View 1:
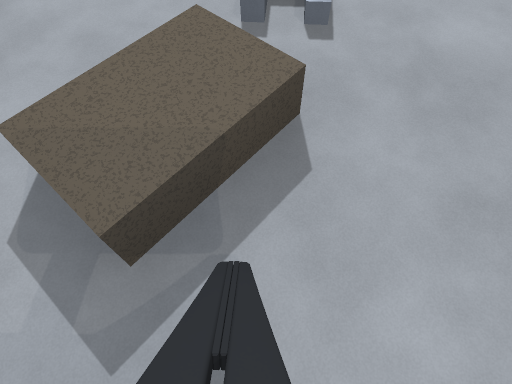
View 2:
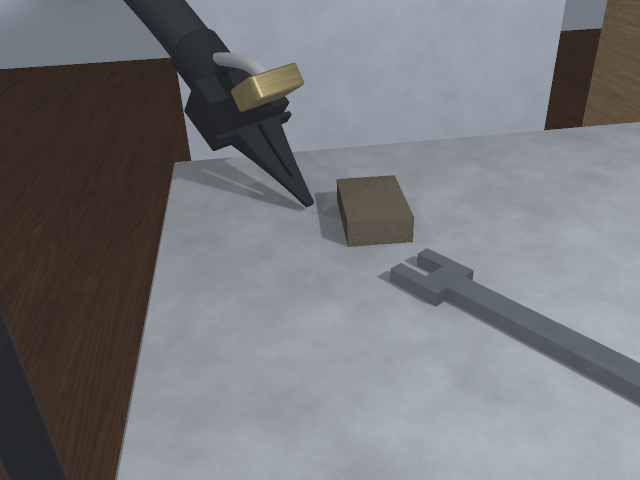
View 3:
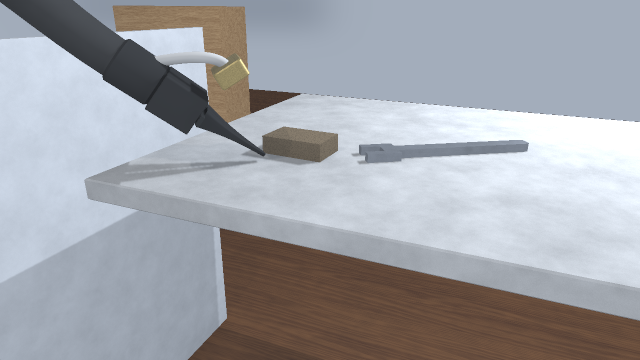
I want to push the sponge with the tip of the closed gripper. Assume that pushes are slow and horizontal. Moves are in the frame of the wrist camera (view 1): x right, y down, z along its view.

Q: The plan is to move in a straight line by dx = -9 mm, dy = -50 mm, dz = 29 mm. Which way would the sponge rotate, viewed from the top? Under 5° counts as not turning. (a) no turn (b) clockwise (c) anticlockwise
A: c
